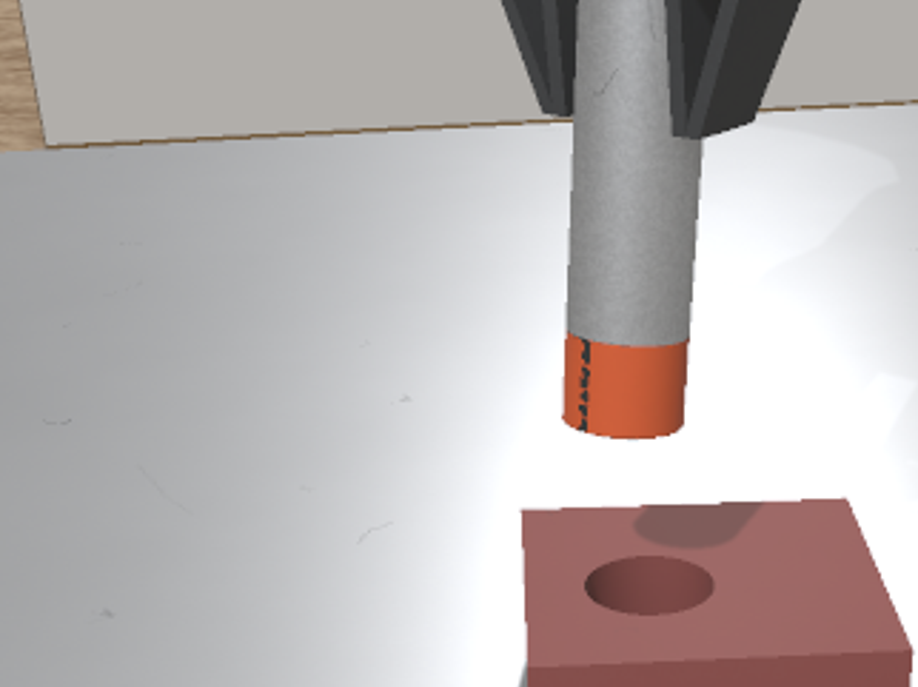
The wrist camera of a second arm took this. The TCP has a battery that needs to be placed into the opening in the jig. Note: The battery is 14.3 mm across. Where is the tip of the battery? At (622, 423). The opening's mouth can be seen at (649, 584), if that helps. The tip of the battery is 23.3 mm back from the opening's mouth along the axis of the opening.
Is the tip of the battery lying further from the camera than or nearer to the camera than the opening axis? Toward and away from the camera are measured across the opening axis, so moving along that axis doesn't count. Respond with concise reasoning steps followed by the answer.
Leading end at (622, 423), opening at (649, 584)
Gap along the axis ≈ 23.3 mm
Pushed straight in, it lands at (625, 599)
Its miss has a component of 14.3 px nearer to the camera
Scale that way ≈ 3.66 px/mm
Offset = 14.3 / 3.66 = 3.9 mm
Final answer: Nearer
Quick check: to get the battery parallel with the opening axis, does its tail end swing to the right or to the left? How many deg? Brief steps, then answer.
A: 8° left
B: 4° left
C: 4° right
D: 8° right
Leading end at (622, 423)
30 mm back along its center line: (637, 160)
If it were straight, that would be at (618, 164)
The difference has a component of 18.4 px to the right
At about 9.13 px/mm, that's 18.4 / 9.13 = 2.0 mm
Its tail end leans asin(2.0 / 30) = 4° that way, so its leading end points to the left
Final answer: B
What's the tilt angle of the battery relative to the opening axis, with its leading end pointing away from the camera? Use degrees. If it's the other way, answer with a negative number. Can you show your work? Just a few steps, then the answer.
If it were straight, the battery would be seen about 68° from end-on
It's seen about 74° from end-on
Its tail end leans 74 - 68 = 6° further from the camera, so its leading end points nearer to the camera
Final answer: -6
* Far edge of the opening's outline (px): (648, 555)
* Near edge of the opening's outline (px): (650, 615)
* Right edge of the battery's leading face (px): (683, 427)
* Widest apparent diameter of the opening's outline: 130 px
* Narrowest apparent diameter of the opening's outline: 59 px
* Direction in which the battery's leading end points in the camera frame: [-0.08, 0.91, 0.42]
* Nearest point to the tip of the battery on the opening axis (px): (648, 411)
